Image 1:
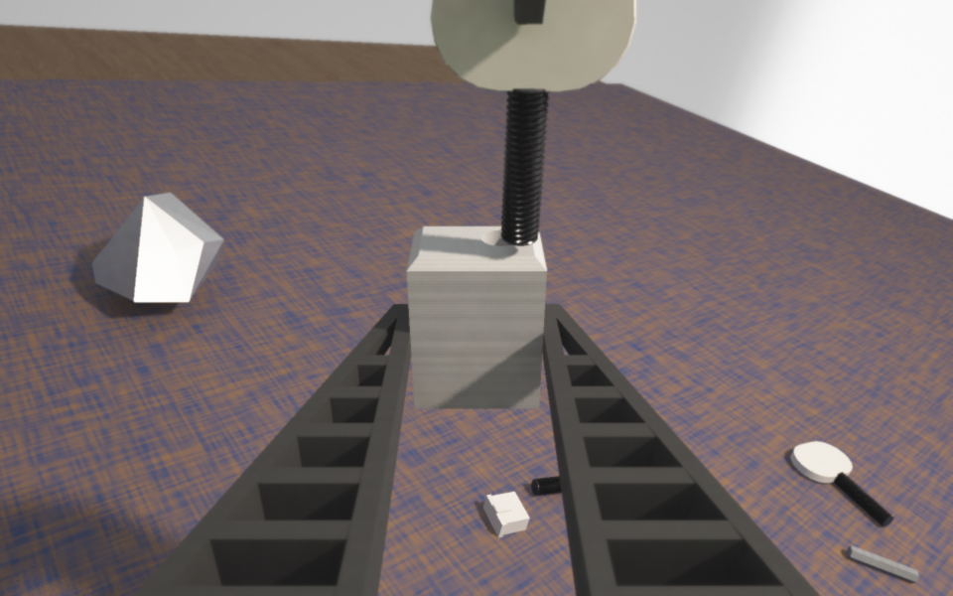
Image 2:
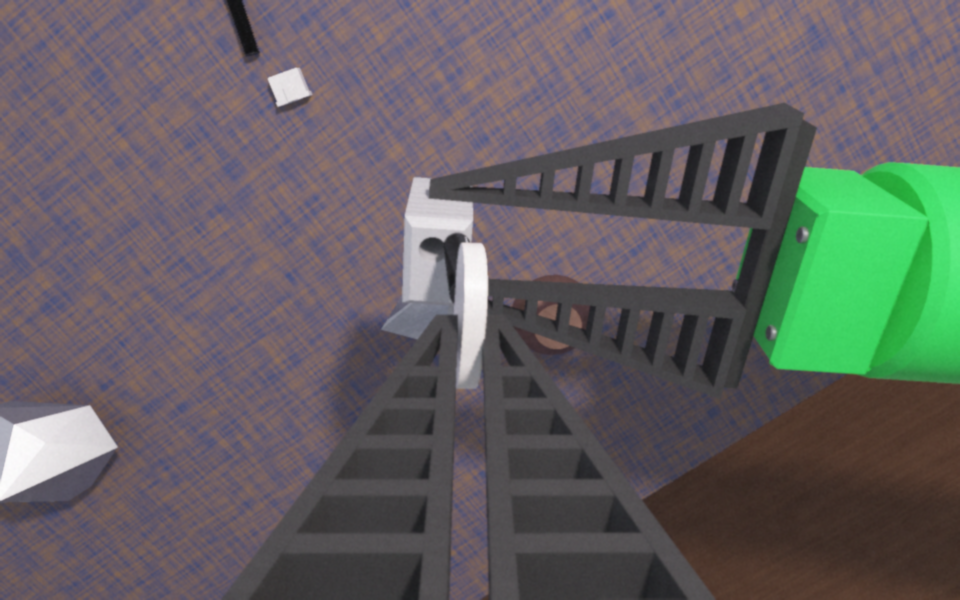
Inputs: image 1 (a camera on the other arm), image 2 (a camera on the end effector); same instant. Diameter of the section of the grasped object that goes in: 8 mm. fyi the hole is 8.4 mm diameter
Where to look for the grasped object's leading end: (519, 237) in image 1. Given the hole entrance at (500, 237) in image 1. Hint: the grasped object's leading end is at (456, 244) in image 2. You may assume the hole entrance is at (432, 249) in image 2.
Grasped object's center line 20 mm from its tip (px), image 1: (524, 145)
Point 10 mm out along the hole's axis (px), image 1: (501, 194)
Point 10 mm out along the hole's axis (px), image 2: (431, 264)
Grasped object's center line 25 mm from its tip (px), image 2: (463, 282)
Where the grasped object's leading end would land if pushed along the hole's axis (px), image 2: (457, 240)
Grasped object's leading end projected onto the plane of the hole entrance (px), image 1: (519, 251)

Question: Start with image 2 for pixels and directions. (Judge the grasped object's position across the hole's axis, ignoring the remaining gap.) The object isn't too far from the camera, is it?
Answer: No, it isn't.

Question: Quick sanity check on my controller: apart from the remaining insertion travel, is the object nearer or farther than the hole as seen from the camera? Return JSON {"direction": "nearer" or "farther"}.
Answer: {"direction": "nearer"}

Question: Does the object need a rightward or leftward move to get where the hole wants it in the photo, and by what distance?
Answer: Leftward, 6.8 mm

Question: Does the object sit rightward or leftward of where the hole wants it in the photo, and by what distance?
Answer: Rightward, 6.8 mm

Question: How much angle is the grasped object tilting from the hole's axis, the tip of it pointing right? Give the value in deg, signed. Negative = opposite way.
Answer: -4.7

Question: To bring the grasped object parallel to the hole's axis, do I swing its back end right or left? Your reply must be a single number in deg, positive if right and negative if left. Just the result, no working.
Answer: -4.7

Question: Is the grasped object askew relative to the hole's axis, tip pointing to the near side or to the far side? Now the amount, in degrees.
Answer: 1.1° to the far side

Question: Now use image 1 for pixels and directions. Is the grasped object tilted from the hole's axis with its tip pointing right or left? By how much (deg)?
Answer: 1.2° left
